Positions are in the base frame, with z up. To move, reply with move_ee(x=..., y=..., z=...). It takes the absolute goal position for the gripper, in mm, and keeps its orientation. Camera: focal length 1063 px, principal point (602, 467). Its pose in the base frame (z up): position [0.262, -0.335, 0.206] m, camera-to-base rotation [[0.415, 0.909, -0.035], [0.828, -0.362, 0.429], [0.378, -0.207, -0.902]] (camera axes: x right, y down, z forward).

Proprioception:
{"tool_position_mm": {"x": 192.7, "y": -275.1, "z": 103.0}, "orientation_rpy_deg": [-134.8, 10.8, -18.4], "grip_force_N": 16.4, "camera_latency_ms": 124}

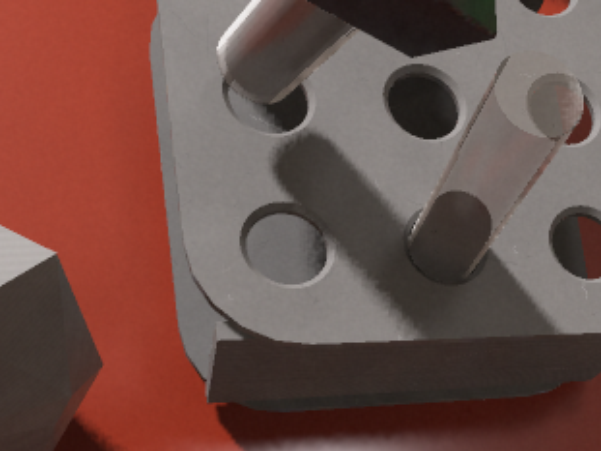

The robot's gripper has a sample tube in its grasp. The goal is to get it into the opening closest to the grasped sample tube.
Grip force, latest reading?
16.4 N

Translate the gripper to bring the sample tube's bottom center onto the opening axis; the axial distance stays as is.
move_ee(x=193.1, y=-272.0, z=103.0)
